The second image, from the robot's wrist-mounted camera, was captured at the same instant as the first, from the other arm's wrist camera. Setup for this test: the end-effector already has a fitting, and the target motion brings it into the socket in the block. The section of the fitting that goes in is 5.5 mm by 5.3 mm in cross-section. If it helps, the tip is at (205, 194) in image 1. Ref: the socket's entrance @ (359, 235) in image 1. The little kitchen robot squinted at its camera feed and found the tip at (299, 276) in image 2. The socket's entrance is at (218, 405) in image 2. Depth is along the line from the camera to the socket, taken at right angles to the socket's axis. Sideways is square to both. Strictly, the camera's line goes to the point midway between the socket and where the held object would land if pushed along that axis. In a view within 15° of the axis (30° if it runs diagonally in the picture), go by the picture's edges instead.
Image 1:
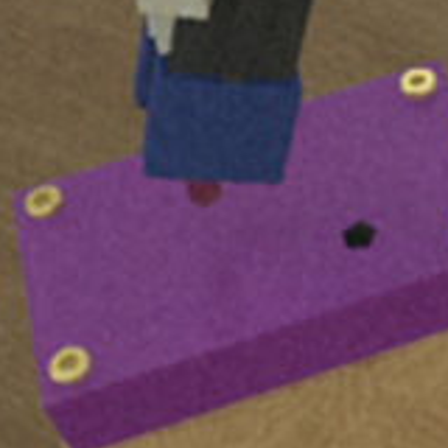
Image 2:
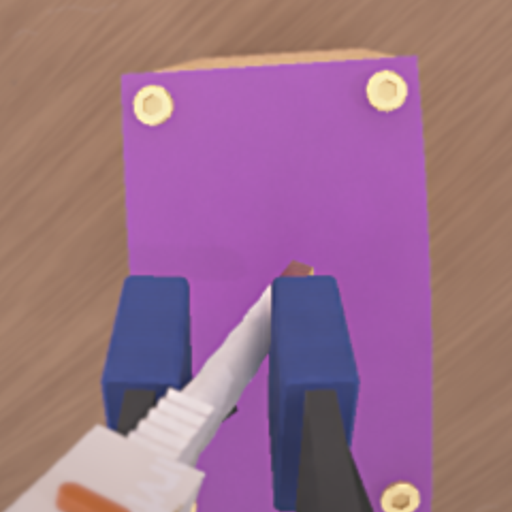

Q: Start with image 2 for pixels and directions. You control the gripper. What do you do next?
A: Swing the fitting's back end 13° right and 10° up in the image, pivoting on its tip. Roll it 21° counterclockwise, as seen from its back end. Shift the fitting 13 mm left and 23 mm down in the image. Then guide it straight in.
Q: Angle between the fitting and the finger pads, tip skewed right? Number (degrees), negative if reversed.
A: 18
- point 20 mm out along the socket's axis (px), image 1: (333, 158)
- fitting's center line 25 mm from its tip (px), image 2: (252, 341)
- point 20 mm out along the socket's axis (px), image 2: (202, 450)
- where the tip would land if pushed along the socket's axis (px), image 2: (299, 270)
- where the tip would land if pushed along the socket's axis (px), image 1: (215, 218)
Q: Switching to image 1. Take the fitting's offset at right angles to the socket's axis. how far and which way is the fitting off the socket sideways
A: 22 mm left
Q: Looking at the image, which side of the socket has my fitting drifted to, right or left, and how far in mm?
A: Left, 22 mm
